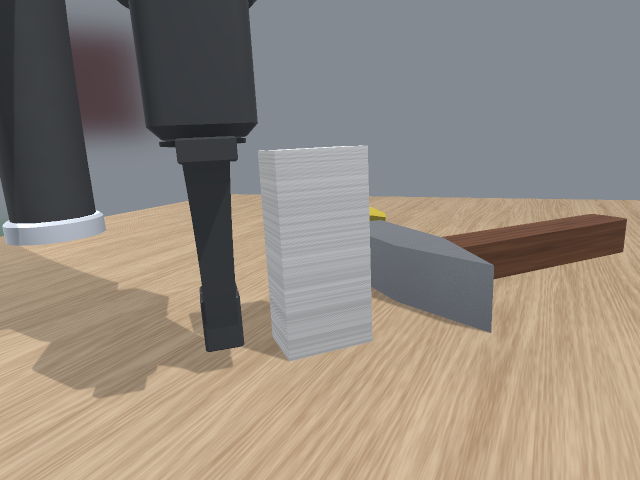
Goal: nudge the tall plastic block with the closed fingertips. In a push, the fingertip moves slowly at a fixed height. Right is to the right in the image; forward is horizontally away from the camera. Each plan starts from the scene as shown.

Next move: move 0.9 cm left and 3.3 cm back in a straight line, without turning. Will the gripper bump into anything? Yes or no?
No

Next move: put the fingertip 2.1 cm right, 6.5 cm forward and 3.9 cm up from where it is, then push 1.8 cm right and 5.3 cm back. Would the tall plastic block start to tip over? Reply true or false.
true

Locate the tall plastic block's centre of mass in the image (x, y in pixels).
(316, 248)
